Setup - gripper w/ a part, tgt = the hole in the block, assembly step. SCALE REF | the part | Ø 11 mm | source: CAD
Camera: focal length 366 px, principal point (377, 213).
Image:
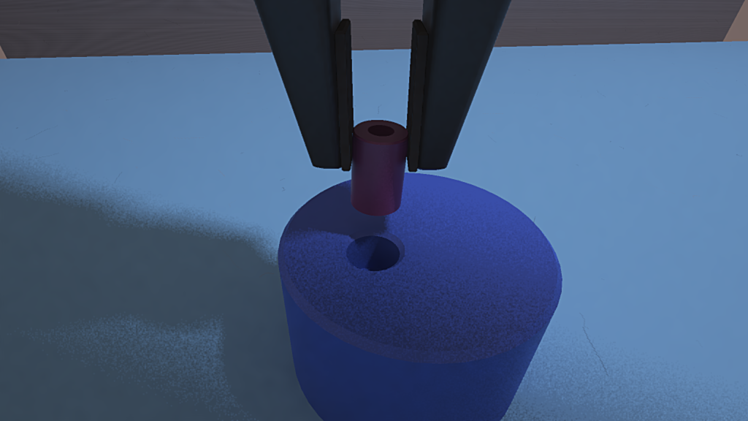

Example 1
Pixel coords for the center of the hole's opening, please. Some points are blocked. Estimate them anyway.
(373, 248)
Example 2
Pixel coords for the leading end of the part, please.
(375, 200)
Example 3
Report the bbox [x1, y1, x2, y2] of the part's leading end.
[350, 187, 400, 215]
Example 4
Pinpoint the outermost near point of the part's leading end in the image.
(375, 215)
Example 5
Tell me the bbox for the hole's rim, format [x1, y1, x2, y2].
[346, 232, 400, 267]
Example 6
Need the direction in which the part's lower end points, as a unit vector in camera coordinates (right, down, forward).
[-0.06, 0.80, 0.60]
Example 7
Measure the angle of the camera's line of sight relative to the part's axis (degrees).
55°
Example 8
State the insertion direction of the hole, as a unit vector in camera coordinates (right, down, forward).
[-0.04, 0.82, 0.57]
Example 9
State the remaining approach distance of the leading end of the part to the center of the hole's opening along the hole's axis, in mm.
6.7 mm
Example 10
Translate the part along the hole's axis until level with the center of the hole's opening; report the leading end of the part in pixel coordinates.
(374, 225)
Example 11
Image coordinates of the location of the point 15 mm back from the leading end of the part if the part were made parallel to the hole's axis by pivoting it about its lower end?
(378, 135)
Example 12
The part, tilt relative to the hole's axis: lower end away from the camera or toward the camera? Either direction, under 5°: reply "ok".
ok
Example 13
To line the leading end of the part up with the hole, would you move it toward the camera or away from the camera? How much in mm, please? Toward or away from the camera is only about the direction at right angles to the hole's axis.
Toward, 8.2 mm
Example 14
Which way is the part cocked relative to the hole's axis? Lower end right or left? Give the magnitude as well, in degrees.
Left, 1°
